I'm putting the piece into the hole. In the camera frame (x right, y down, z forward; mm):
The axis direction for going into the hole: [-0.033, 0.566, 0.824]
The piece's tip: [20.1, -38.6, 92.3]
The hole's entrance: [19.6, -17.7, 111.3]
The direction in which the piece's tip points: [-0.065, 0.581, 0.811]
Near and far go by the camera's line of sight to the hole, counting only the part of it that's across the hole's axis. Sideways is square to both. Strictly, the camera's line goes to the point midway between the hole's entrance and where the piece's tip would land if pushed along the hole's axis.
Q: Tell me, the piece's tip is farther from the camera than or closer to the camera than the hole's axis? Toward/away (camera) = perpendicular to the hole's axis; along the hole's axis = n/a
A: farther
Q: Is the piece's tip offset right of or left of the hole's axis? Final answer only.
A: left
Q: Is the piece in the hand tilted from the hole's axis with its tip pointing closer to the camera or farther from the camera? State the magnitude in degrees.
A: closer, 2°
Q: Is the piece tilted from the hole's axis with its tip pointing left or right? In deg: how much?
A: left, 2°
